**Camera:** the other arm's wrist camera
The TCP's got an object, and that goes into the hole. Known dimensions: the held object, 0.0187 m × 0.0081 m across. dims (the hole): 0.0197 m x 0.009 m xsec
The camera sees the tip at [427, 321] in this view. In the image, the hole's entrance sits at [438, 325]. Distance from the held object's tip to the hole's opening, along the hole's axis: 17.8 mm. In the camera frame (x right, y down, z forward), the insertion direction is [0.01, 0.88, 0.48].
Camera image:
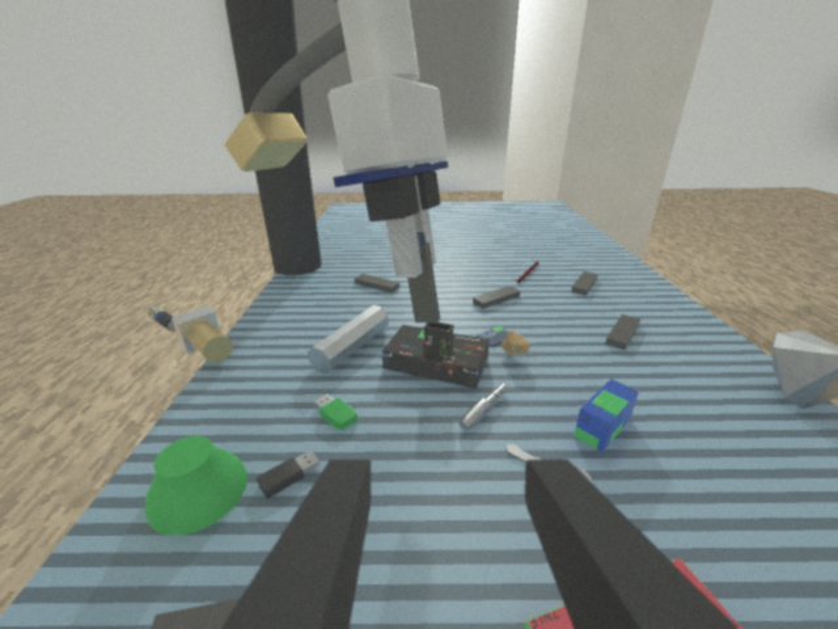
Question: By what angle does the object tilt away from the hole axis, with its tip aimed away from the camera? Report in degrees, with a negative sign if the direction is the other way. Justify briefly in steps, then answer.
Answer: If it were straight, the object would be seen about 60° from end-on
It's seen about 69° from end-on
Its upper end leans 69 - 60 = 9° farther from the camera, so its tip points closer to the camera
So: -9

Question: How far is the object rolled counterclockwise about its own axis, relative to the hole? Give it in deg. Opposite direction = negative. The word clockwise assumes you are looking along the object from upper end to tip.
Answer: -5

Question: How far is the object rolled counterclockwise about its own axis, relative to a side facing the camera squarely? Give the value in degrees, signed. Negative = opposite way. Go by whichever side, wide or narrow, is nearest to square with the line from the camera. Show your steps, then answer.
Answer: Across its tip, its midline runs from [417, 321] to [438, 321]
Square to the camera, that would run from [416, 323] to [439, 319]
So it's rolled about 28° clockwise
So: -28

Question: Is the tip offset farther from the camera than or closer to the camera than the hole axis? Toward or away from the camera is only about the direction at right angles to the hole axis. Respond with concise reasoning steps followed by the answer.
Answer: Tip at [427, 321], hole at [438, 325]
Gap along the axis ≈ 17.8 mm
Pushed straight in, it lands at [427, 340]
Its miss has a component of 15.0 px closer to the camera
Scale that way ≈ 0.63 px/mm
Offset = 15.0 / 0.63 = 23.8 mm
So: closer
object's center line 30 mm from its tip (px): [422, 284]
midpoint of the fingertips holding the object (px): [417, 270]
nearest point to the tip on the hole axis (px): [439, 307]
